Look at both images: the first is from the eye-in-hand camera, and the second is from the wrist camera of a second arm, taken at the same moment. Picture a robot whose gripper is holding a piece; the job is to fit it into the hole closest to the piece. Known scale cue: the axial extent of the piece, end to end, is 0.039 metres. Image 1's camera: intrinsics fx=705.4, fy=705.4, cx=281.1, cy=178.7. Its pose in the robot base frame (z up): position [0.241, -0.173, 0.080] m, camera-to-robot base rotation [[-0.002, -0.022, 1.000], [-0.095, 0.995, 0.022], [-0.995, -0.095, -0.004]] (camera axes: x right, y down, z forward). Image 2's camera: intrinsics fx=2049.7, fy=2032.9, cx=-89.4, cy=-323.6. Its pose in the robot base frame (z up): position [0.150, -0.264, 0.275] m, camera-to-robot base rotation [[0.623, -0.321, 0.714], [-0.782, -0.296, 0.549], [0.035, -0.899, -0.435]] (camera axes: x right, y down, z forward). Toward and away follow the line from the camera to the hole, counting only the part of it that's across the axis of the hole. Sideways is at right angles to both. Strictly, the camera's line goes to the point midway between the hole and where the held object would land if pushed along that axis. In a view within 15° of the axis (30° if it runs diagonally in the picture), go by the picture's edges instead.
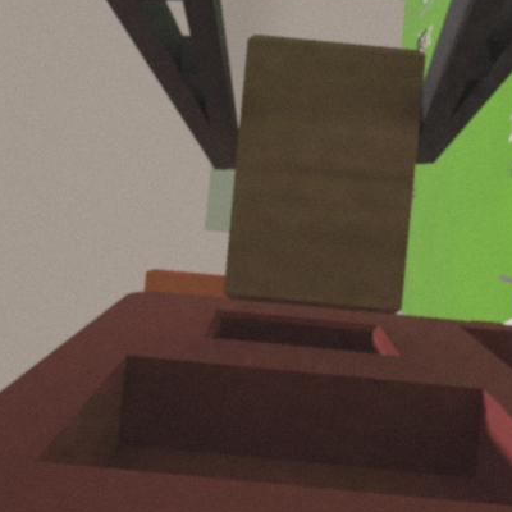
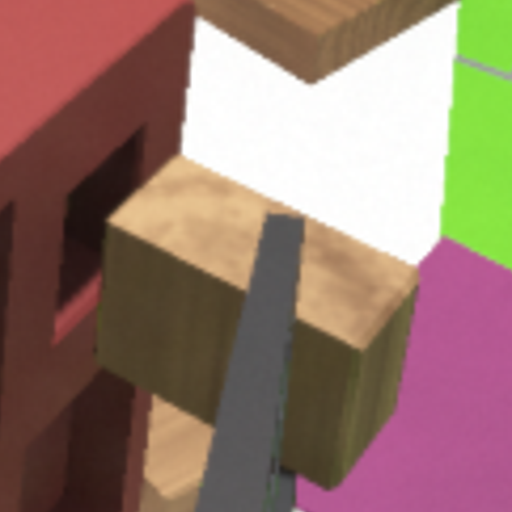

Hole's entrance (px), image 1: (299, 330)
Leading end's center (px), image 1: (309, 296)
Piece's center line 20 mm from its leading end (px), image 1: (321, 170)
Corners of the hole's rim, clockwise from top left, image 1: (221, 311), (373, 325), (391, 353), (210, 336)
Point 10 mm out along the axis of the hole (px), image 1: (305, 267)
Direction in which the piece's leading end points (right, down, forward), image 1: [-0.10, 1.00, 0.00]
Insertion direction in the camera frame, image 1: [-0.10, 1.00, 0.00]
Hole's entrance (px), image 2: (100, 233)
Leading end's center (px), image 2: (132, 254)
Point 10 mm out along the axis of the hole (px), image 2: (159, 264)
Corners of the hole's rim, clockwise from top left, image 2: (69, 196), (143, 129), (128, 267), (57, 339)
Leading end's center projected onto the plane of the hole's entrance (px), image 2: (100, 238)
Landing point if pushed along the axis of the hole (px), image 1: (305, 330)
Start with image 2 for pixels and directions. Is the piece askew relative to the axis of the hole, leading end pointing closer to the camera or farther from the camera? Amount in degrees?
0 degrees
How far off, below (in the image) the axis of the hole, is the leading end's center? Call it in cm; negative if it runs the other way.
0.06
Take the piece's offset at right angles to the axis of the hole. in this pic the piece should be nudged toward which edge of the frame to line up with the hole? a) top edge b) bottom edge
a
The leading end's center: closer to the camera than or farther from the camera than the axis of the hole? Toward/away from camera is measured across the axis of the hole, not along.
Farther
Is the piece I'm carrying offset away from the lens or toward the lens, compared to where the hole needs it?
It's offset away from the lens.
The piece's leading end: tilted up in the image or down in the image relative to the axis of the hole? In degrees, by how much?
0 degrees
